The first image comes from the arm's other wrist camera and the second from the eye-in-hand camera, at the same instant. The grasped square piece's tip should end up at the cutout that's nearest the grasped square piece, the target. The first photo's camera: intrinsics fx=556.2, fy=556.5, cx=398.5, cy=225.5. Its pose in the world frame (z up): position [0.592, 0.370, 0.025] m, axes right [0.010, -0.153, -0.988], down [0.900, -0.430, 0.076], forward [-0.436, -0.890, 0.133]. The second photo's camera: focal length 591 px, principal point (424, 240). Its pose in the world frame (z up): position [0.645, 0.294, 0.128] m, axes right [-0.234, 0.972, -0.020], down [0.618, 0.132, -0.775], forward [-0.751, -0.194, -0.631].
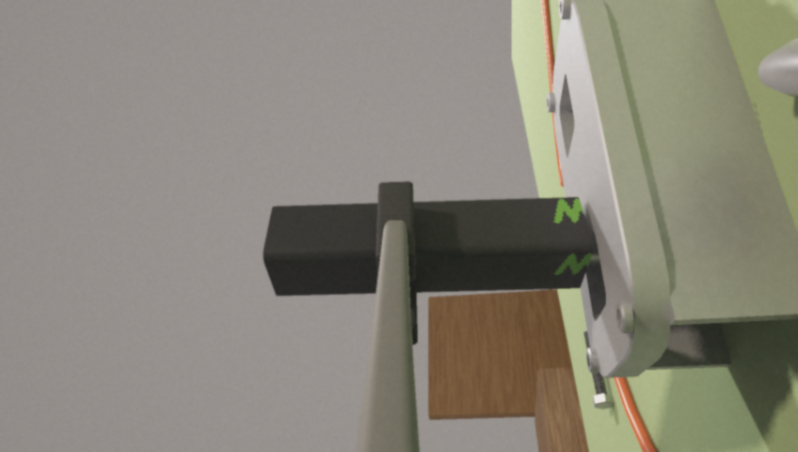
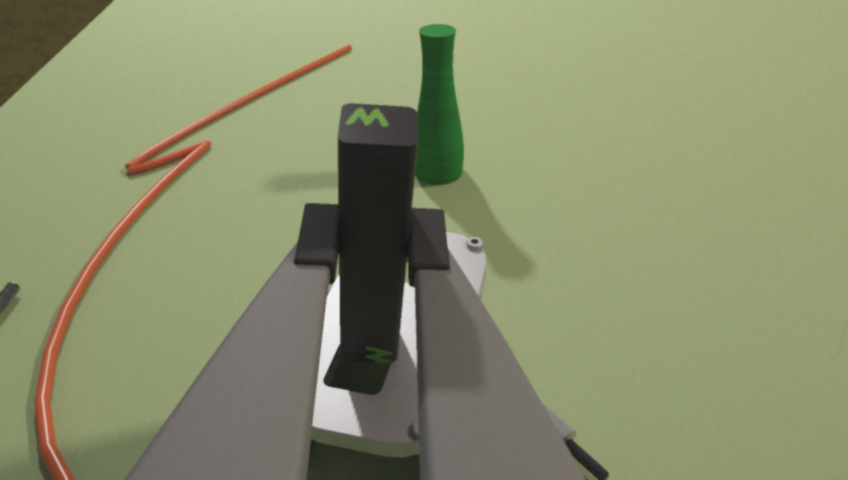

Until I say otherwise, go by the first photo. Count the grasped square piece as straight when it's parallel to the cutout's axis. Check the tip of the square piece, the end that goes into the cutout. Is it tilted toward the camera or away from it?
Away from it
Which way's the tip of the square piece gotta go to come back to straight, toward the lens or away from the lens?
Toward
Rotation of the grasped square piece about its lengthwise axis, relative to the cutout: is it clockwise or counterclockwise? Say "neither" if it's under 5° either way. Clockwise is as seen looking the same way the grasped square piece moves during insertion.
Counterclockwise
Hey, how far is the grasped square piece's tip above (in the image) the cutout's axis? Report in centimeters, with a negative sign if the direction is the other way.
0.78
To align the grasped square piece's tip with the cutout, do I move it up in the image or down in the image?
Down
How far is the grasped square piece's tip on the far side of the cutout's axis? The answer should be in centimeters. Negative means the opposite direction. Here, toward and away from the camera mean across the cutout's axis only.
0.24
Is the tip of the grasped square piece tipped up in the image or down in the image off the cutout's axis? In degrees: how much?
Down, 2.2°
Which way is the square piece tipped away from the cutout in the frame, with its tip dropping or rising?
dropping
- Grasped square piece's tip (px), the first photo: (578, 242)
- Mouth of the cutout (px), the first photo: (594, 277)
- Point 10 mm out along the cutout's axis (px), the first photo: (547, 280)
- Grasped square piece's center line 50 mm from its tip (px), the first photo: (355, 249)
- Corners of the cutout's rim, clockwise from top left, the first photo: (594, 227), (607, 301), (594, 324), (583, 256)
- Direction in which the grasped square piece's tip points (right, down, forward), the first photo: [1.00, -0.03, -0.03]
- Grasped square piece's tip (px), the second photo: (369, 339)
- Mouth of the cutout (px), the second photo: (359, 366)
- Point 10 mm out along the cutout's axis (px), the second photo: (355, 342)
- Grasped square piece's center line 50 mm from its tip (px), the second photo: (375, 195)
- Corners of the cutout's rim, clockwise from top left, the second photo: (340, 339), (396, 348), (379, 396), (319, 385)
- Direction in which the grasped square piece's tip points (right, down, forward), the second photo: [-0.09, 0.75, 0.65]
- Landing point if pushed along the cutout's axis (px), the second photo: (370, 344)
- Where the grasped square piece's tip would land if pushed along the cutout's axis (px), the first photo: (588, 242)
